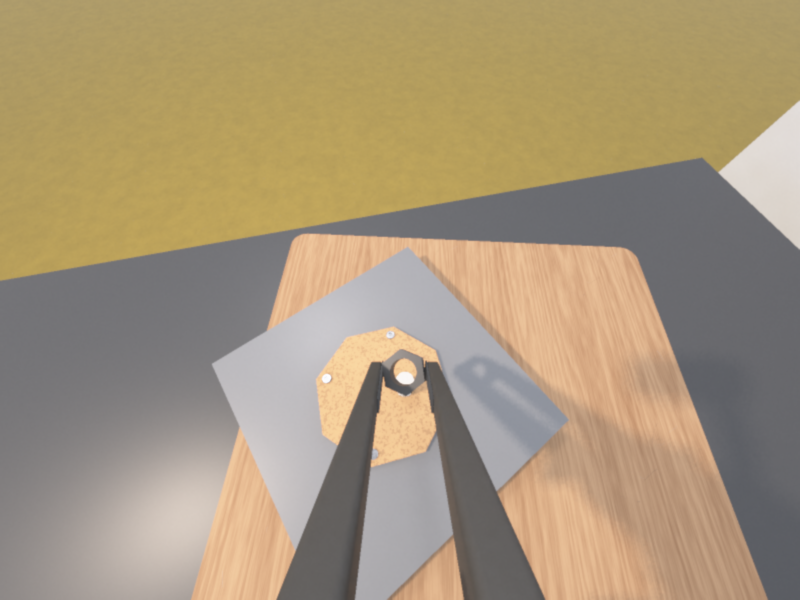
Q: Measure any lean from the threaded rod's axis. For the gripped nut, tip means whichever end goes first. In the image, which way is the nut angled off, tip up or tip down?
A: Tip up

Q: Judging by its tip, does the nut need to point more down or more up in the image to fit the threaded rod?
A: down

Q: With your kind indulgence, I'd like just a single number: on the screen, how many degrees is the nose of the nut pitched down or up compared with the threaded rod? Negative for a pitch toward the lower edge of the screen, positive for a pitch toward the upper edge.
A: +16.8°

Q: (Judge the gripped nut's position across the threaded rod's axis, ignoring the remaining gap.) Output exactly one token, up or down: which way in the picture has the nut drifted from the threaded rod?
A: down

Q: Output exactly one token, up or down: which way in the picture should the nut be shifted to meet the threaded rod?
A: up

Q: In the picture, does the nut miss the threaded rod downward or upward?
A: It misses downward in the picture.

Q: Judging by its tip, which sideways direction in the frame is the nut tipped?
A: Right

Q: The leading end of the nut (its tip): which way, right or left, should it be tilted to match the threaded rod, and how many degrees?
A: Left, 10.3°
